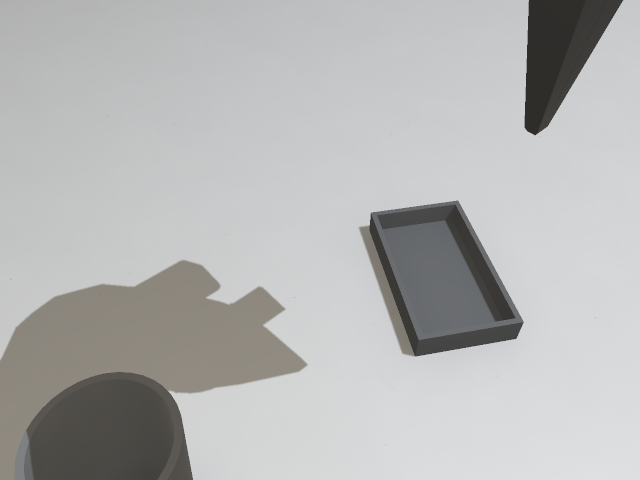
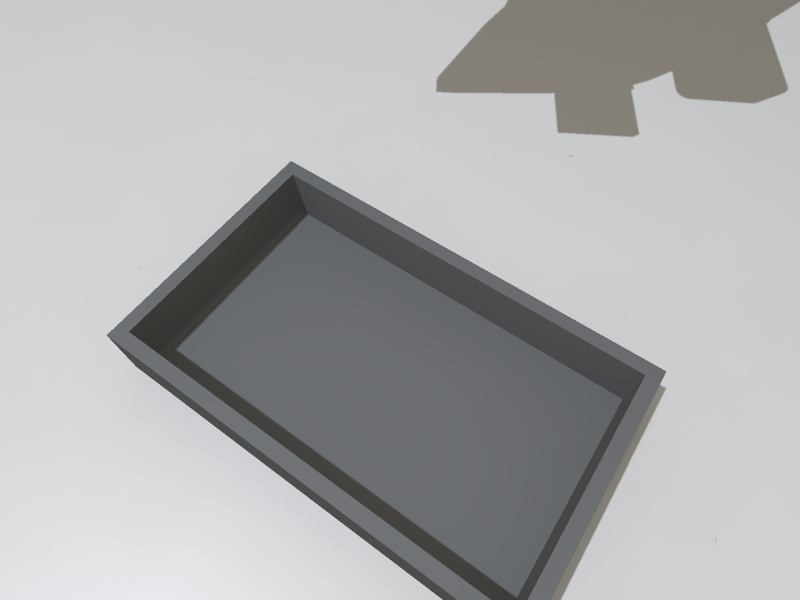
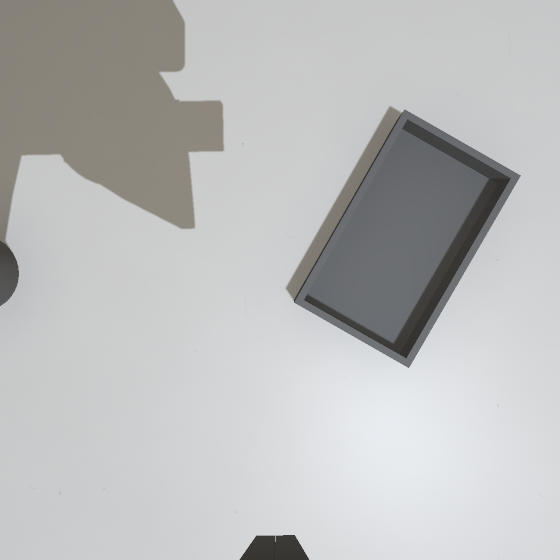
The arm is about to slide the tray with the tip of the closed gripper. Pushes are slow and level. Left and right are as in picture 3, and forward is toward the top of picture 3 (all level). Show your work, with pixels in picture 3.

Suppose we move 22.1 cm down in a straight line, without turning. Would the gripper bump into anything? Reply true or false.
Path of the gripper's tip: [276, 544] to [283, 352]
Height above the table: 20.7 cm to -1.4 cm
After 20.7 cm, a finger hits the table at [283, 353].
Answer: true
